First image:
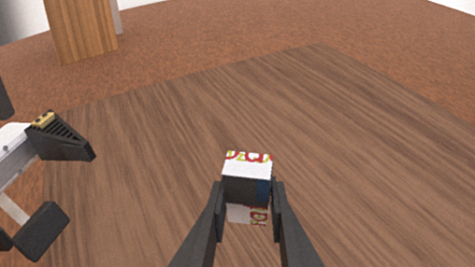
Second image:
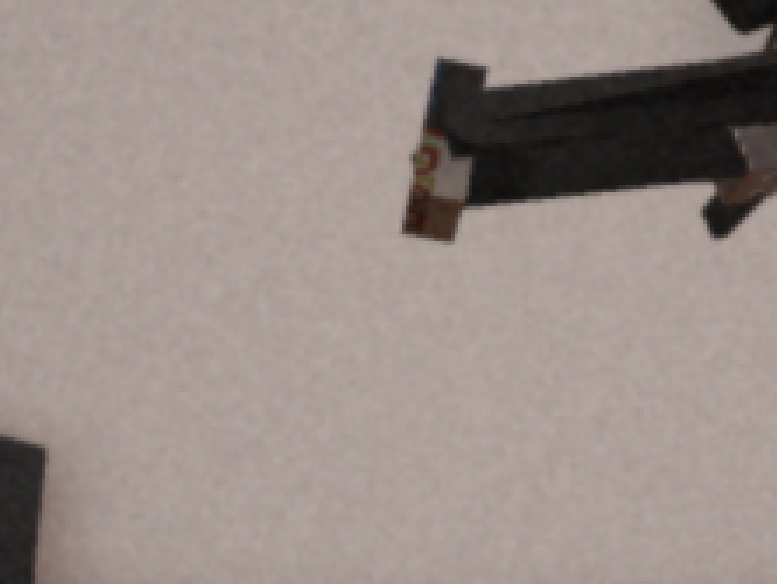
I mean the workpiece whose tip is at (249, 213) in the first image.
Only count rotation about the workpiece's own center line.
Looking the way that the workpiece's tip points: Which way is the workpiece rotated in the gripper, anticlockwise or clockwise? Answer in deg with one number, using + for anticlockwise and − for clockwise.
-7.7

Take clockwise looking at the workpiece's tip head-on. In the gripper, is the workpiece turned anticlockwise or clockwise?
anticlockwise

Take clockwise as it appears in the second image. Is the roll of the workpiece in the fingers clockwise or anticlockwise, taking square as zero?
anticlockwise
